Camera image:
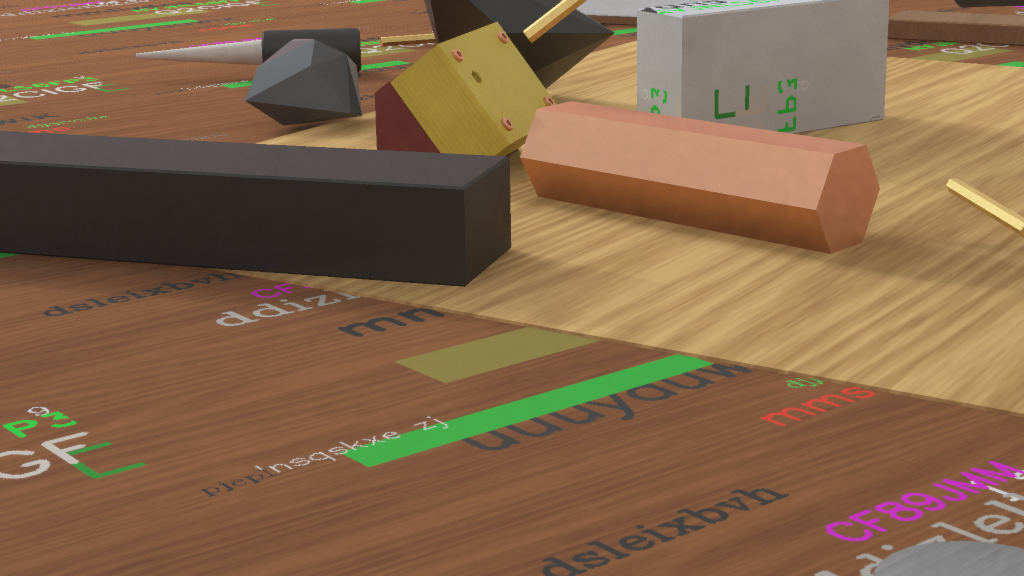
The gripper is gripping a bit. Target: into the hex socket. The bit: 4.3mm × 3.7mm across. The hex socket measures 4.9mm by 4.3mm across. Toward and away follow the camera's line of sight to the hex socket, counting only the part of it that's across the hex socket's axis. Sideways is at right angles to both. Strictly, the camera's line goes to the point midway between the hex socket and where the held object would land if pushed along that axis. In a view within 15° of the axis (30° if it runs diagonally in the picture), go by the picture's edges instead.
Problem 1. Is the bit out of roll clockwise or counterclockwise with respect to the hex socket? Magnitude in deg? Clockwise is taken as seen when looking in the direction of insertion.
Can't tell exactly from this view: probably between 24° clockwise and 7° counterclockwise. I'd look again from closer, or from another side.
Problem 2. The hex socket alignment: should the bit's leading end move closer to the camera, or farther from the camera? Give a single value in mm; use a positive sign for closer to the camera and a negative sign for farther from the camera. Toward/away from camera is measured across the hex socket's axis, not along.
-3
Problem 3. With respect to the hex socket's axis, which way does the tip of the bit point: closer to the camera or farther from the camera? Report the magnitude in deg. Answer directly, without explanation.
16° closer
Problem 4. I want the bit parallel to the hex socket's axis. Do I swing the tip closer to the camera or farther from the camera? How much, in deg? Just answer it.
16° farther
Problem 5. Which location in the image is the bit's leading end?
(527, 37)
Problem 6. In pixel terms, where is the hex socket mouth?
(477, 77)
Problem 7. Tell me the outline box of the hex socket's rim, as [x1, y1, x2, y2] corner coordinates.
[472, 70, 482, 83]
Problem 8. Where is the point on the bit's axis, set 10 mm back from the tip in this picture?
(555, 15)
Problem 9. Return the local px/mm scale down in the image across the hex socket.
3.4
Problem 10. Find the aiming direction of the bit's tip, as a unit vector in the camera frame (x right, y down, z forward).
[-0.79, 0.59, 0.17]
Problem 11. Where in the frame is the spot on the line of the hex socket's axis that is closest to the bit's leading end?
(530, 35)
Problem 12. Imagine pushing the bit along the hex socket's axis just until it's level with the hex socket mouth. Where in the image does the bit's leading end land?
(473, 79)
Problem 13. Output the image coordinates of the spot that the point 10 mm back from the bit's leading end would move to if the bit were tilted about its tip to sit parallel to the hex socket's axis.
(553, 16)
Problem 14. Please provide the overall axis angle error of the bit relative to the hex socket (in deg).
16
